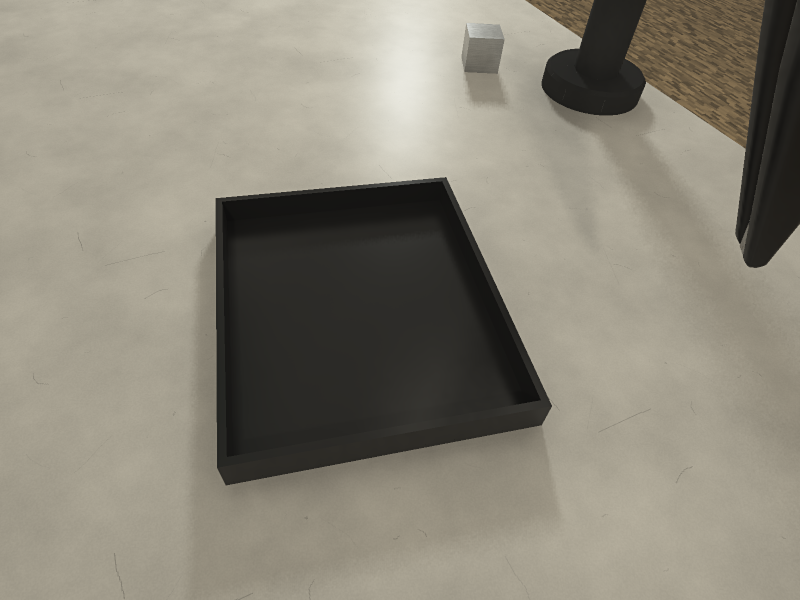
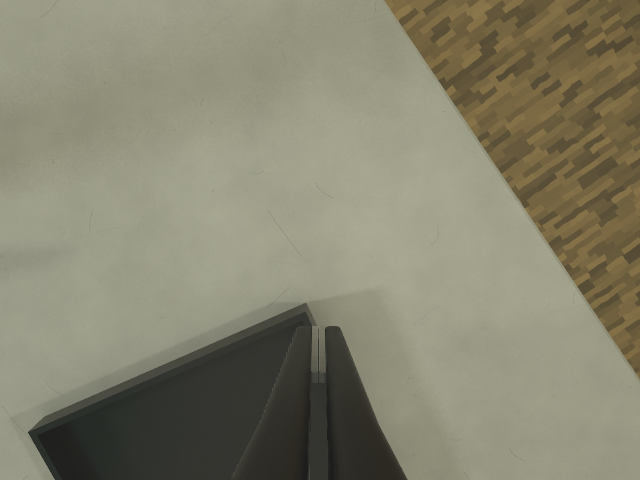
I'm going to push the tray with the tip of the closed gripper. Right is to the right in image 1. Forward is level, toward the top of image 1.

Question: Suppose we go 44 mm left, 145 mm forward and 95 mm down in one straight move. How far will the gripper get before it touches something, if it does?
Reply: All the way
